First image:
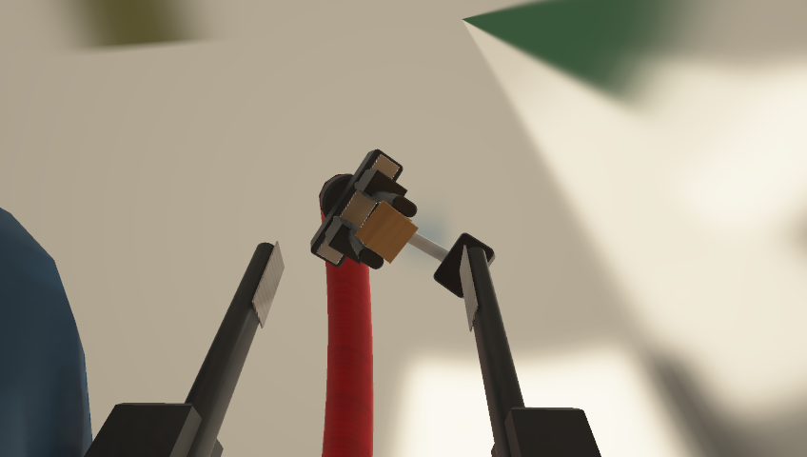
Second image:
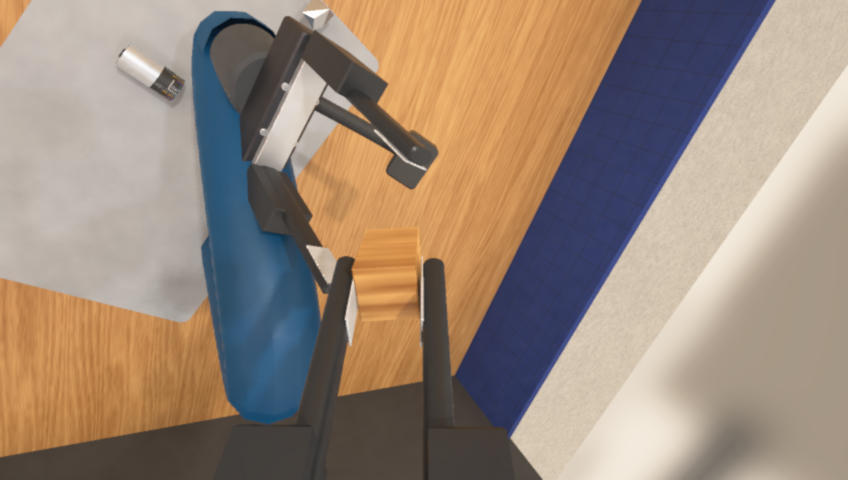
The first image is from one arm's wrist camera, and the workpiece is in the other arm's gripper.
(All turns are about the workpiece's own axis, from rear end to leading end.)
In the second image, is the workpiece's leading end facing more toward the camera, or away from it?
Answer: away
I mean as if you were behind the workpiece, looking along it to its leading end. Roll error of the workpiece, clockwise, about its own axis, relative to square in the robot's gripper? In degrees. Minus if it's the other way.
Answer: -6
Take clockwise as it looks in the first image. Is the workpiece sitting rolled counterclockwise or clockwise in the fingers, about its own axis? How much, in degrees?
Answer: clockwise, 6 degrees
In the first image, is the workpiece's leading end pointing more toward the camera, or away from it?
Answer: toward
